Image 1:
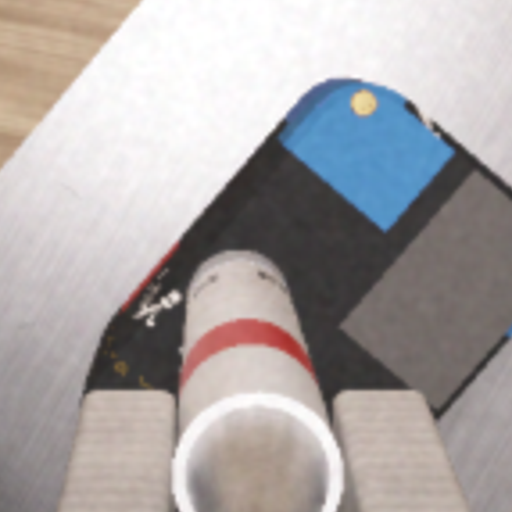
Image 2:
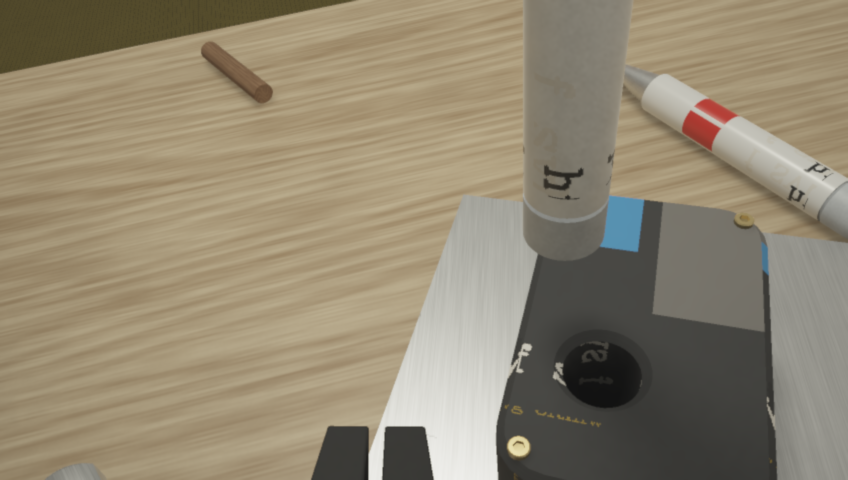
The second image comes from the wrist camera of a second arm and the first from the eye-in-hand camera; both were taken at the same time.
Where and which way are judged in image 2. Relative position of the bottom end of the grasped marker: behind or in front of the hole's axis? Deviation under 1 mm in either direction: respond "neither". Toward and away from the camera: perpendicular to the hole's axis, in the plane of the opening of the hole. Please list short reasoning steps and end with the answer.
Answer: Image 2: leading end at [563, 234], hole at [602, 368]
Image 1: leading end at [238, 299], hole at [238, 365]
Let g be the gap along the axis, d the offset away from image 2's camera, and s the offset to the right in image 2
s ≈ -10.1 mm
In image 2 it looks 23.5 mm out along the axis: 0.55 g + 0.83 d + 0.05 s = 23.5
In image 1 it looks -9.8 mm out along the axis: 0.23 g - 0.72 d + 0.66 s = -9.8
Solving: g = 25.0 mm, d = 12.3 mm
Answer: Behind

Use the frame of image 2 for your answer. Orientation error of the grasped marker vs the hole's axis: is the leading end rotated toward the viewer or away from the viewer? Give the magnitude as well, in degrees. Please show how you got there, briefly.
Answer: If it were straight, the grasped marker would be seen about 44° from end-on
It's seen about 44° from end-on
Its tail end leans 44 - 44 = 0°
Answer: 0°

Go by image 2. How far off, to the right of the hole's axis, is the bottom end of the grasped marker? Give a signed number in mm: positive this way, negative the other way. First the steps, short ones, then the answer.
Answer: Leading end at [563, 234], hole at [602, 368]
Gap along the axis ≈ 25.1 mm
Pushed straight in, it lands at [558, 314]
Its miss has a component of 49.6 px to the left
Scale that way ≈ 4.92 px/mm
Offset = 49.6 / 4.92 = 10.1 mm
Answer: -10.1

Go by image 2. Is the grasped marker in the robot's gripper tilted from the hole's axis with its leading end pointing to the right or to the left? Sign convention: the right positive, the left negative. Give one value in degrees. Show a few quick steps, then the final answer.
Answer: Leading end at [563, 234]
30 mm back along its center line: [571, 104]
If it were straight, that would be at [571, 104]
The difference has a component of 0.0 px to the right
At about 6.39 px/mm, that's 0.0 / 6.39 = 0.0 mm
Its tail end leans asin(0.0 / 30) = 0° that way
Answer: 0

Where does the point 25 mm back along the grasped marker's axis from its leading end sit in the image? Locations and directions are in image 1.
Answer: [241, 333]

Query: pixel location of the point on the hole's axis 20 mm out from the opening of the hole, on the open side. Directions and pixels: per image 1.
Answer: [241, 395]

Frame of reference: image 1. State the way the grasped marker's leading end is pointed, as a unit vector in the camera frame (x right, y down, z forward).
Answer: [0.00, -0.06, 1.00]

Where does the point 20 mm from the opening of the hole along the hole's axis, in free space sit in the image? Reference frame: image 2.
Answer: [611, 307]

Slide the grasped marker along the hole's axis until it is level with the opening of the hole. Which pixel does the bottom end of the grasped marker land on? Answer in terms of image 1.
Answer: [235, 271]

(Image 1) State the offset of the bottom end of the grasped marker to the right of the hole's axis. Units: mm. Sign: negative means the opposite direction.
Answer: -0.6
